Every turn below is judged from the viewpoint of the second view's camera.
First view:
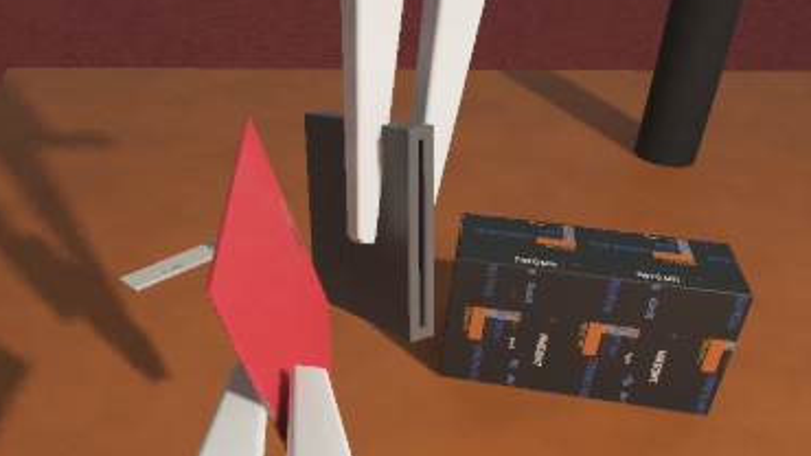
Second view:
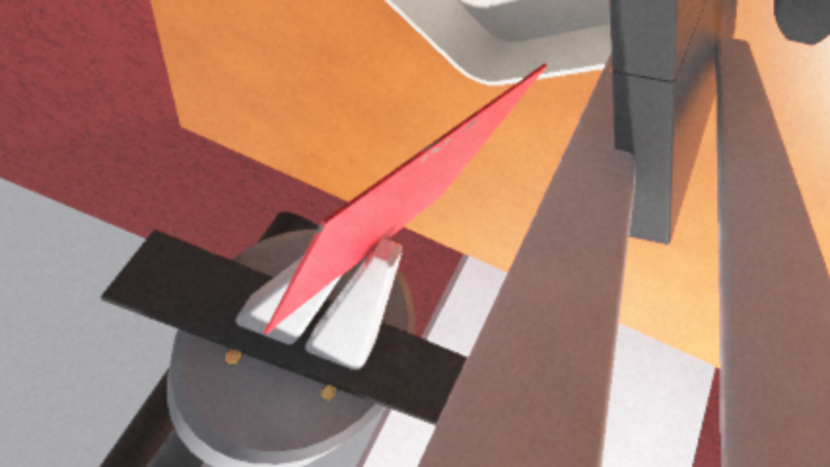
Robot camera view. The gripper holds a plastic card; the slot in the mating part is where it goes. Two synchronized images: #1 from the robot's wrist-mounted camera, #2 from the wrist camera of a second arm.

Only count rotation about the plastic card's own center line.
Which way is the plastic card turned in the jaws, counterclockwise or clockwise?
clockwise
